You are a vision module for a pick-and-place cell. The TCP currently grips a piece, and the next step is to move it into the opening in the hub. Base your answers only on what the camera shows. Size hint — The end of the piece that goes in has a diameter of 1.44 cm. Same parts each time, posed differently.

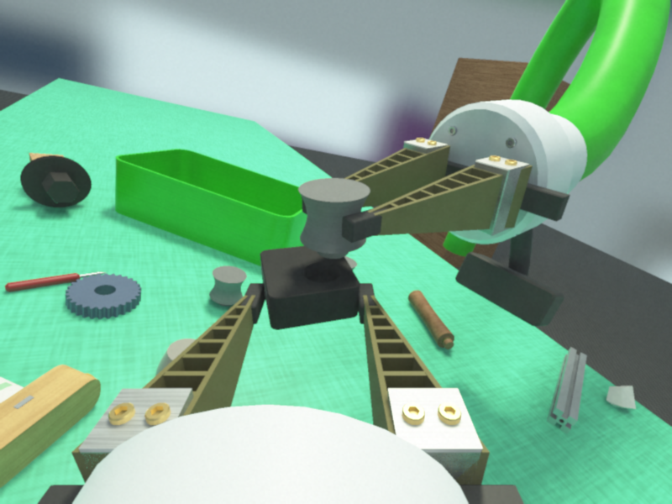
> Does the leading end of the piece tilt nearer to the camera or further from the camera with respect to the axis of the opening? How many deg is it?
0°
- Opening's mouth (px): [322, 271]

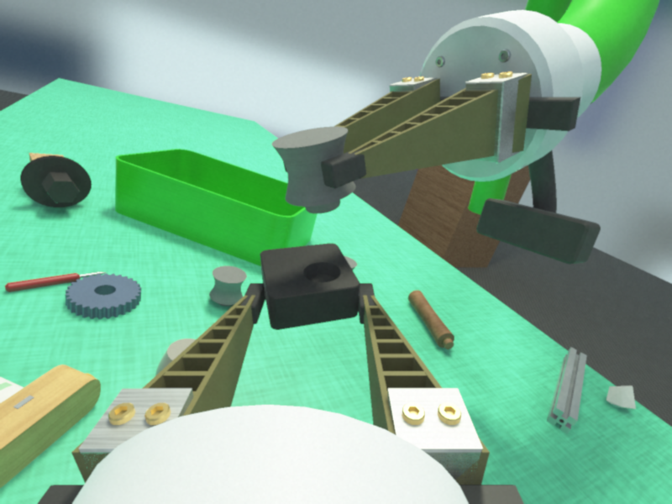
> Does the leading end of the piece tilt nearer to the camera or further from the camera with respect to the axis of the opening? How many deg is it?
Further, 1°
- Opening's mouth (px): [322, 271]

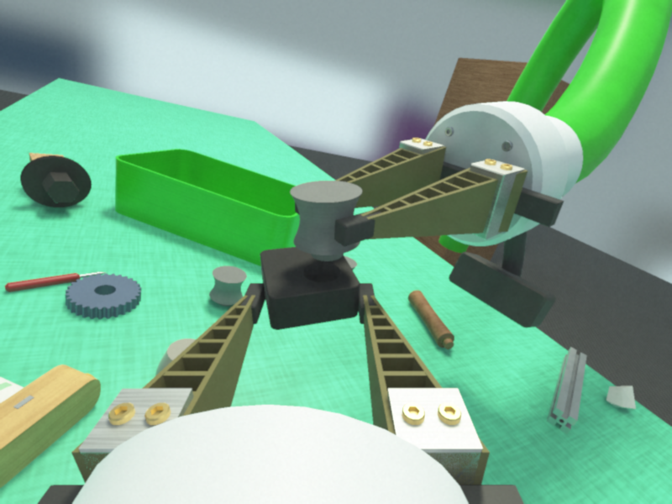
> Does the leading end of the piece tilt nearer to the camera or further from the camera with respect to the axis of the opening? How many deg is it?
Nearer, 2°
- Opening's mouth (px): [322, 271]

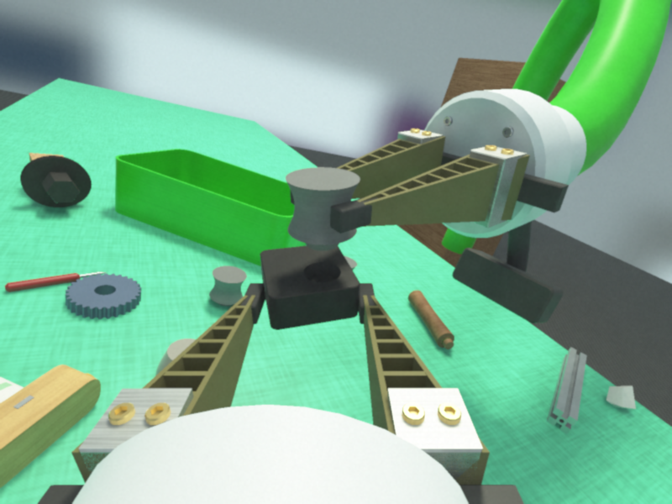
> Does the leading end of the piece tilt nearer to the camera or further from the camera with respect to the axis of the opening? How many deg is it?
0°
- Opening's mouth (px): [322, 271]
